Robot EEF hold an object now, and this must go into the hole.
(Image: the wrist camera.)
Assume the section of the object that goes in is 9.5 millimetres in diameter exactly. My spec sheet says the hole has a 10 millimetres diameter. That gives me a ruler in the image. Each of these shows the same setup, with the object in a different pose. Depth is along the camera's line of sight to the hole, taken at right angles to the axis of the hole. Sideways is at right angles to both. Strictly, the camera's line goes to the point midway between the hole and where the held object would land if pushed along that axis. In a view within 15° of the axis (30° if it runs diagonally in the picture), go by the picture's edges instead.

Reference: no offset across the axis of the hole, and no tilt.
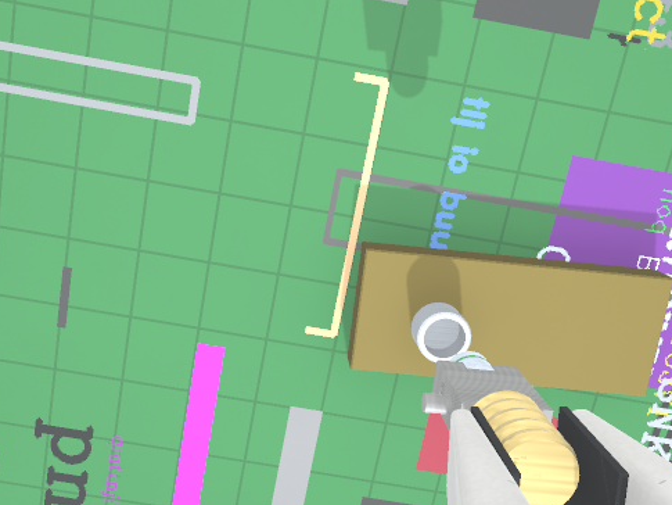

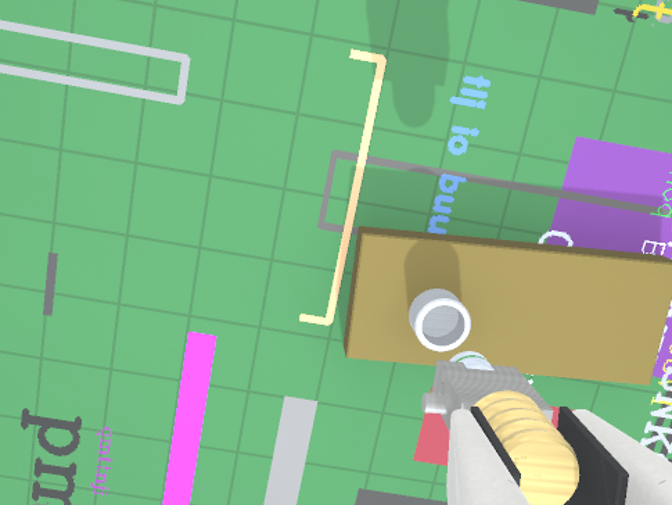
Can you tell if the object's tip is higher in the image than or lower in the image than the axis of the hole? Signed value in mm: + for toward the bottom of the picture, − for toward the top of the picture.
4

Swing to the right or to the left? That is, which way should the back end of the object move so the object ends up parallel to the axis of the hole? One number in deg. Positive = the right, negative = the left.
0
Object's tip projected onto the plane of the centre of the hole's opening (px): [448, 344]
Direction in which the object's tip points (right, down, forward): [0.00, -0.23, 0.97]

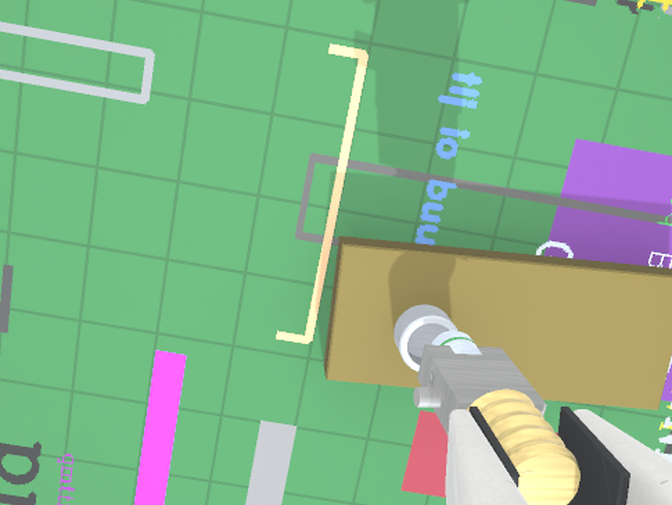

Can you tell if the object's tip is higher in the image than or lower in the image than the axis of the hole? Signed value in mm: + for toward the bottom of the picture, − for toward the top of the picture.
0

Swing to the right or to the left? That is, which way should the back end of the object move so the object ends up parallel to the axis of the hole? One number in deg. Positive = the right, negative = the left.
-7
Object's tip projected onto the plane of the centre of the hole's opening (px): [447, 345]
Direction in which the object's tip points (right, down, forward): [-0.11, -0.39, 0.91]

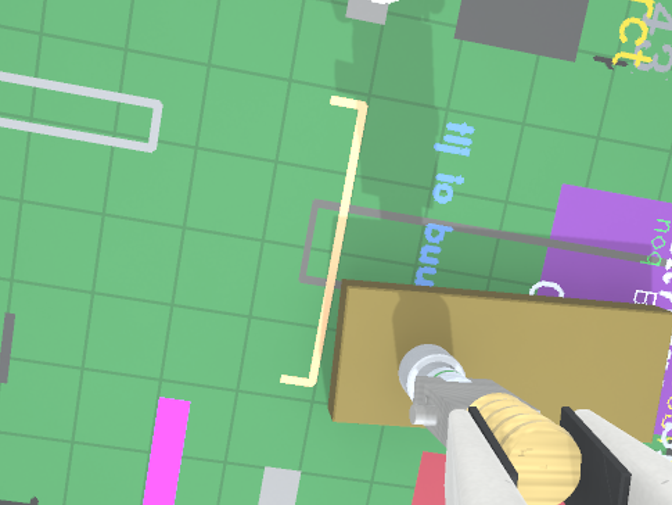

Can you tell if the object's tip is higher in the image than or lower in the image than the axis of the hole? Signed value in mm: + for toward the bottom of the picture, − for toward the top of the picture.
0

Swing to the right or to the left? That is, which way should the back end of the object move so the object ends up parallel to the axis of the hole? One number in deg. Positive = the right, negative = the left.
-5
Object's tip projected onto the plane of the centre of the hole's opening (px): [437, 383]
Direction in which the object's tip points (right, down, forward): [-0.15, -0.11, 0.98]

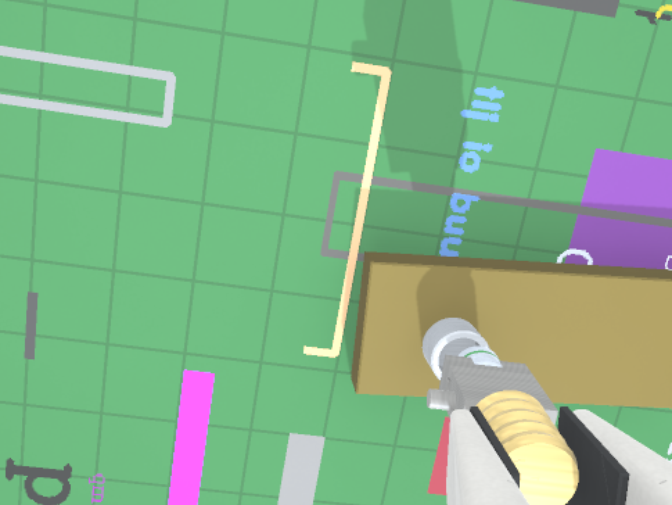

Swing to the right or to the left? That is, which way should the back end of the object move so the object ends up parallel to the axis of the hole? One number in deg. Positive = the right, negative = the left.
4
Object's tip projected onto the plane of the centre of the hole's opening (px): [471, 359]
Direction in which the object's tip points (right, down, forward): [0.05, -0.27, 0.96]

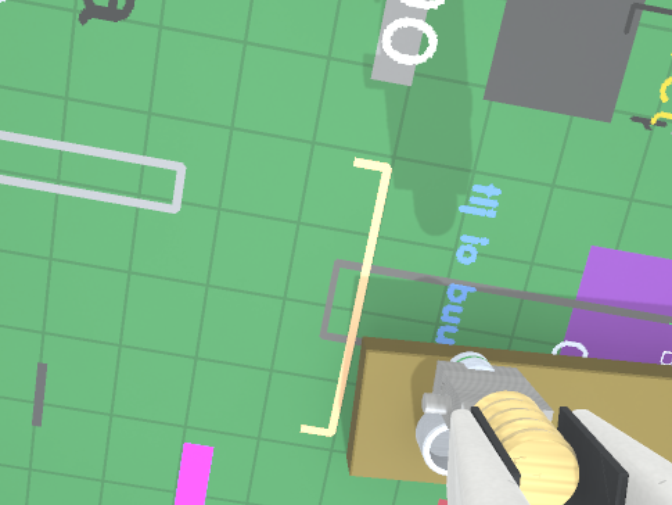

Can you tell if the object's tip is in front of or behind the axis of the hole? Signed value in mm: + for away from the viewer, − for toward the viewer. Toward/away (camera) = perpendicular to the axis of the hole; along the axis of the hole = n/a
-15

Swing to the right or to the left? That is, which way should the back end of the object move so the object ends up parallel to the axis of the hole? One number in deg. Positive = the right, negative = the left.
0
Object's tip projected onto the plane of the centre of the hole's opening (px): [465, 369]
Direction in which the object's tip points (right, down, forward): [0.00, -0.23, 0.97]

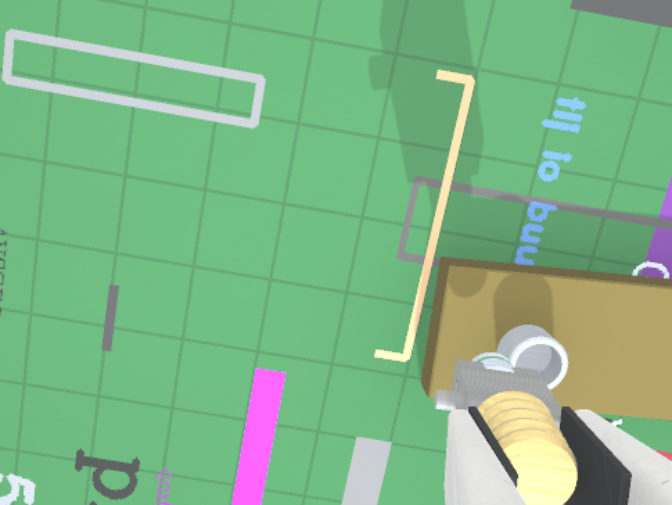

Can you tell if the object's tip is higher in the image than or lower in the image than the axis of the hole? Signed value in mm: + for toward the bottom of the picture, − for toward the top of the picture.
0

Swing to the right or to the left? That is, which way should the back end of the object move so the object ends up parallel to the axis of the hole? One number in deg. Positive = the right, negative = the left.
8
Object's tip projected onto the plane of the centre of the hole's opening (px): [485, 366]
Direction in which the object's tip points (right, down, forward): [0.13, -0.22, 0.97]

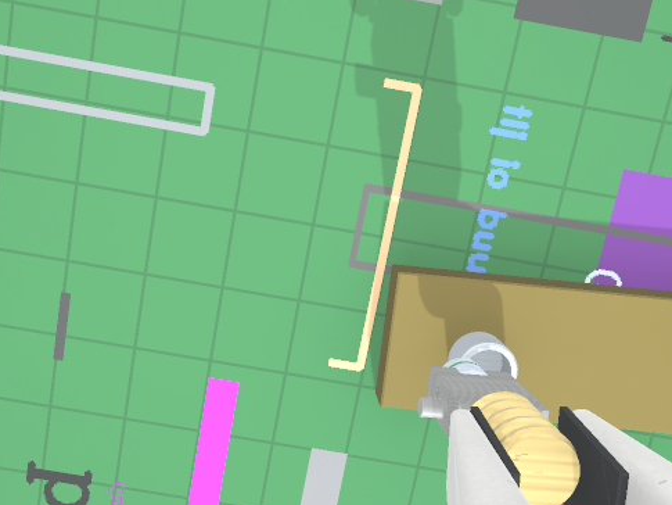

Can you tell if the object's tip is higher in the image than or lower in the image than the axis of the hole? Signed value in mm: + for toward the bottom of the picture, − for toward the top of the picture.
1

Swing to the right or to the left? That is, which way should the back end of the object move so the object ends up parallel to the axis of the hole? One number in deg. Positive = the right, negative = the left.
-2
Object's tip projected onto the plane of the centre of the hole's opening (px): [457, 375]
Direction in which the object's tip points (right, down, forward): [-0.04, -0.18, 0.98]
